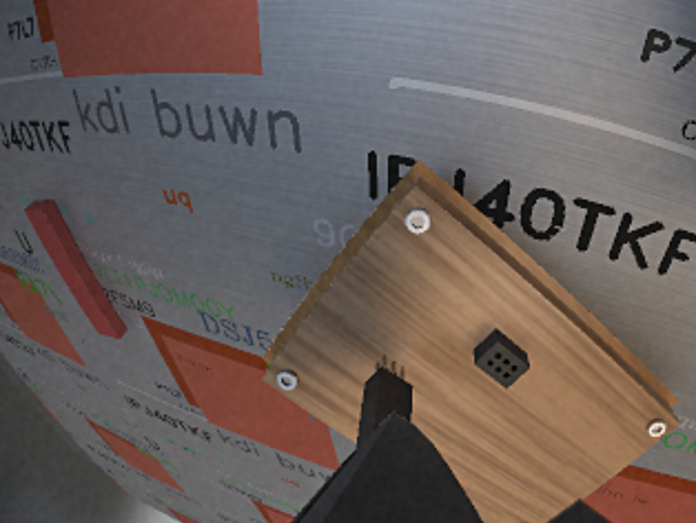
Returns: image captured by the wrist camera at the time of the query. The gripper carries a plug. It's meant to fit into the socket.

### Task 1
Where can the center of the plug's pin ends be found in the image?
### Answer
[390, 365]

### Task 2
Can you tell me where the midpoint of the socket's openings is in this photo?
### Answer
[502, 366]

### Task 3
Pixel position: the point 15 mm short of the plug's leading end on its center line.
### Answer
[386, 413]

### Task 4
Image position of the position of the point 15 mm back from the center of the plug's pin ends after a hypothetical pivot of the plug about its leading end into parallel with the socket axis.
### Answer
[382, 403]

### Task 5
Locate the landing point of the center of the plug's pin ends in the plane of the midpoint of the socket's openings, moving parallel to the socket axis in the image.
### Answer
[391, 364]

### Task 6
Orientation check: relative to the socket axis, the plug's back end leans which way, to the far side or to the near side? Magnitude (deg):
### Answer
Far side, 10 degrees

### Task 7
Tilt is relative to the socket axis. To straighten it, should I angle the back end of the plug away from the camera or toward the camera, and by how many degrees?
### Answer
Toward the camera, 10 degrees

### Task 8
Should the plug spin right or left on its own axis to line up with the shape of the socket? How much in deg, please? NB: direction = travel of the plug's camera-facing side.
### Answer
0 degrees

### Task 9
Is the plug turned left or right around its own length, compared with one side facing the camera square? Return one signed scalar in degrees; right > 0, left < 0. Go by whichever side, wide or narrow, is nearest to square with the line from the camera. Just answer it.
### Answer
32
